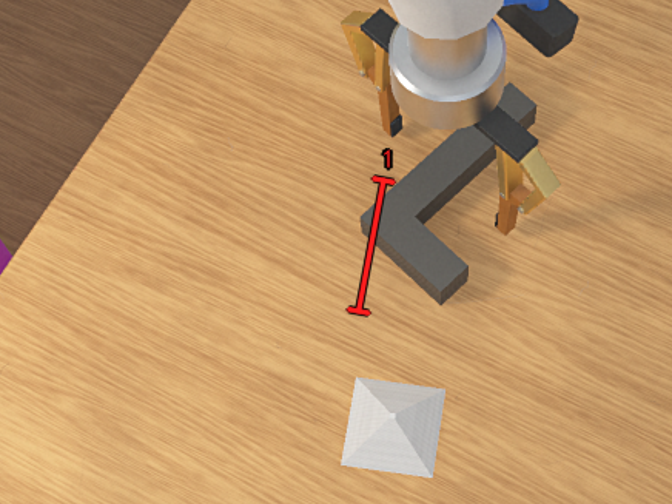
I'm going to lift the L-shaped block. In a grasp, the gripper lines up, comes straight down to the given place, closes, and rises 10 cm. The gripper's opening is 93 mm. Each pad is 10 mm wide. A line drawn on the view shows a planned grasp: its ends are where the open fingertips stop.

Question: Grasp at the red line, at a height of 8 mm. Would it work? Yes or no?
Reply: No
